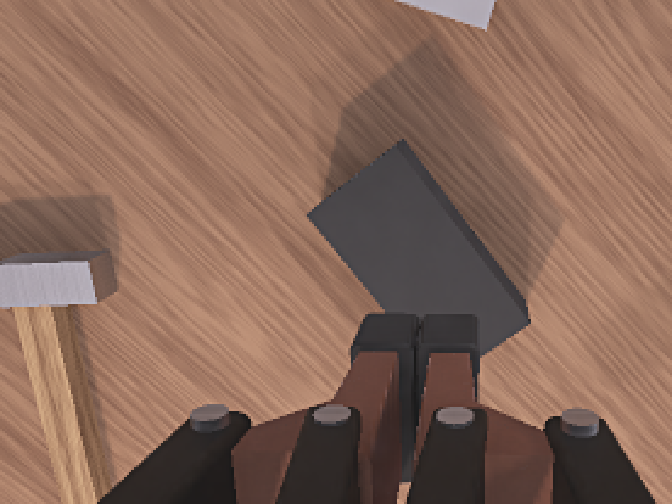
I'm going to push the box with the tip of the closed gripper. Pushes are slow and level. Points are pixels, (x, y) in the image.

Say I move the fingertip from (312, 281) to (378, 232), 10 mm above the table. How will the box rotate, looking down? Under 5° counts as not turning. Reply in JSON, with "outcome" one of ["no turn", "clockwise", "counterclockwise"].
{"outcome": "clockwise"}
